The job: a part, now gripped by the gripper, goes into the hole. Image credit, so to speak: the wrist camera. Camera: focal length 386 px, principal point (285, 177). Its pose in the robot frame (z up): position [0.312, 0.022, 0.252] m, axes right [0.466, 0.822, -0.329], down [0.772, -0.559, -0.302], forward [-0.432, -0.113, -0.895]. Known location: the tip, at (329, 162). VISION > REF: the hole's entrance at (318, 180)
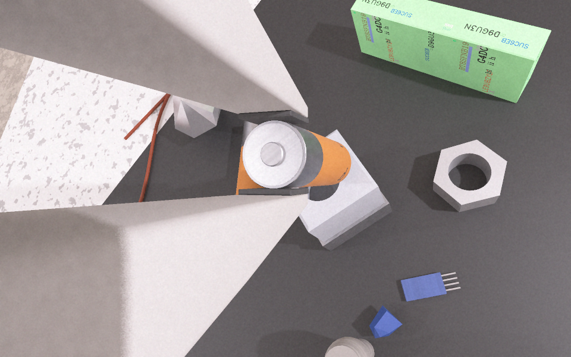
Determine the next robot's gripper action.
Swing the part's top 2° right and 17° up in the image, pivoting on its tip. Move the part 7.7 mm left and 4.9 mm down in the image. Then slide it straight in.

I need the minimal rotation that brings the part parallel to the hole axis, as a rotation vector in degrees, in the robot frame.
[-10, -14, 0]

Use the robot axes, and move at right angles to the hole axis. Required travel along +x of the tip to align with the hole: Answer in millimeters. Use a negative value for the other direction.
0.5

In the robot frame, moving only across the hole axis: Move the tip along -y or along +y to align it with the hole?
-y
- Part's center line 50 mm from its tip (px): (294, 157)
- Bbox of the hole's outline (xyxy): [298, 159, 339, 201]
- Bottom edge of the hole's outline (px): (319, 201)
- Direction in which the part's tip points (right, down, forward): [0.35, 0.00, 0.94]
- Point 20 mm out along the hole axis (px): (307, 166)
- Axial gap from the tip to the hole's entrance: 9.2 mm
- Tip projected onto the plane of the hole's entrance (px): (333, 169)
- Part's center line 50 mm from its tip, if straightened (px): (297, 115)
